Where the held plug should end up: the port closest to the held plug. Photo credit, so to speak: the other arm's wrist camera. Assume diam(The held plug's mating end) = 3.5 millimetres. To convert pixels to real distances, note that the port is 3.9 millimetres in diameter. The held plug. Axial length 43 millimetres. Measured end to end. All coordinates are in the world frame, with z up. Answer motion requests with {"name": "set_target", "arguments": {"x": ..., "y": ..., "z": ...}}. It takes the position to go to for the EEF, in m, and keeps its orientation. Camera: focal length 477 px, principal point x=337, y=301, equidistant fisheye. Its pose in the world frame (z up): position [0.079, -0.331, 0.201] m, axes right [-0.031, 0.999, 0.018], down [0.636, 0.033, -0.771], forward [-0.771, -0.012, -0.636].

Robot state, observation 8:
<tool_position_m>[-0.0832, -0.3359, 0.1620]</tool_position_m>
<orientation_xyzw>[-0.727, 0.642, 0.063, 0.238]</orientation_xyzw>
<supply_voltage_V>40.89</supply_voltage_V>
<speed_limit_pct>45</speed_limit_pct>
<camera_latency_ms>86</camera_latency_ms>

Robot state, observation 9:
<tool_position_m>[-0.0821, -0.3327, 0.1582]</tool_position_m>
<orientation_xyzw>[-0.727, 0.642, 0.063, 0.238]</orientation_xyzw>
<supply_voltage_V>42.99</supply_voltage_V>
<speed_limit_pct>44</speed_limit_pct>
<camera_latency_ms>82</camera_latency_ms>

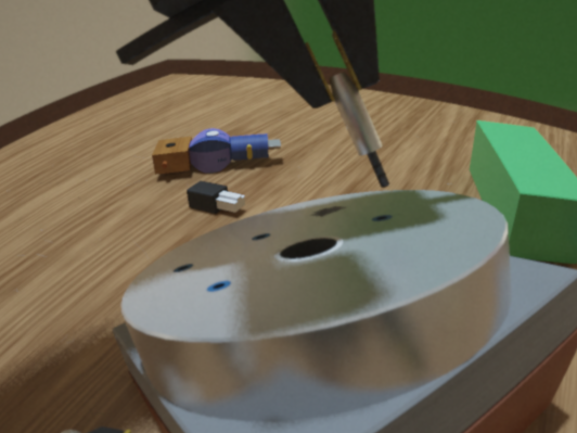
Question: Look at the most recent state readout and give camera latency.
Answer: 82 ms
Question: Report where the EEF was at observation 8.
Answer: [-0.0832, -0.3359, 0.1620]
